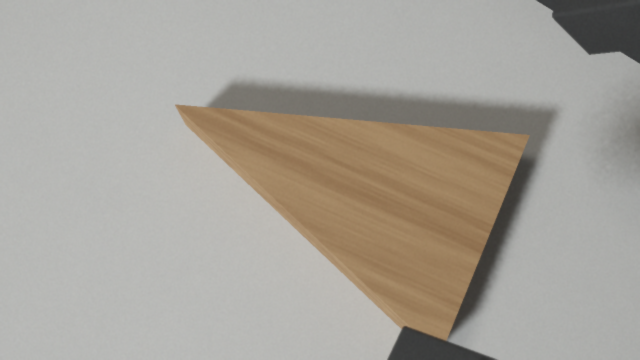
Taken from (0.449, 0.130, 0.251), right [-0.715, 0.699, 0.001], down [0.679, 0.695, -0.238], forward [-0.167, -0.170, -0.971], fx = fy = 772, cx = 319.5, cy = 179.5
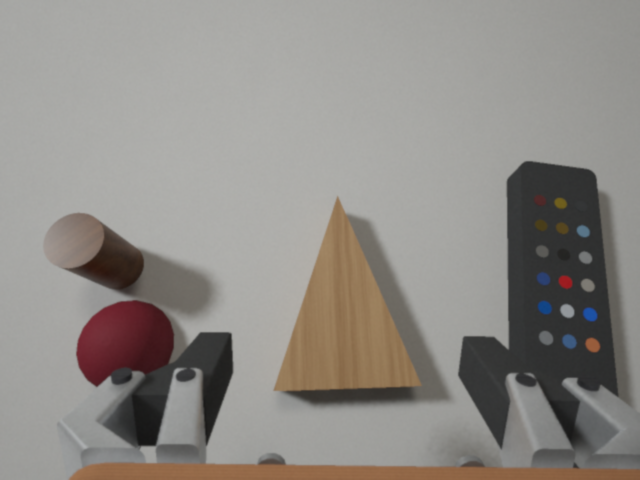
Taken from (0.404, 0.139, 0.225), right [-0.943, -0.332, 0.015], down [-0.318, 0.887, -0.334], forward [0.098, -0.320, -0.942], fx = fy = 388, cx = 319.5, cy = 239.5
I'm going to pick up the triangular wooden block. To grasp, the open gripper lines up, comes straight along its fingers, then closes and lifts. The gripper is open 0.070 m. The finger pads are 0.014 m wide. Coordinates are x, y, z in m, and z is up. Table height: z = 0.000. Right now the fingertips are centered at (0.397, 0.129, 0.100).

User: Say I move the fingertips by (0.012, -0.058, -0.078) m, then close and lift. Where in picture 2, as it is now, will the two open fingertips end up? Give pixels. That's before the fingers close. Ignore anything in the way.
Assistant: (283, 249) and (410, 252)

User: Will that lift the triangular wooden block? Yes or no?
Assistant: Yes

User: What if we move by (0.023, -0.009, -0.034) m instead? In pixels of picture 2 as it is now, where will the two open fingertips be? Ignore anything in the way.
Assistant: (205, 315) and (379, 318)

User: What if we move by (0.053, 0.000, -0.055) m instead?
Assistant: (148, 319) and (302, 322)

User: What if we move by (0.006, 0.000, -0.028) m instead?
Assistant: (233, 352) and (419, 355)

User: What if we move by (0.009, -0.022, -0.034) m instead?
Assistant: (251, 298) and (421, 301)

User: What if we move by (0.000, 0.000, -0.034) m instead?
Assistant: (250, 358) and (429, 361)

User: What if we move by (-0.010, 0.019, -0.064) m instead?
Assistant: (264, 411) and (421, 413)

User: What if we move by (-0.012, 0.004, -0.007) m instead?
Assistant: (265, 380) and (486, 384)
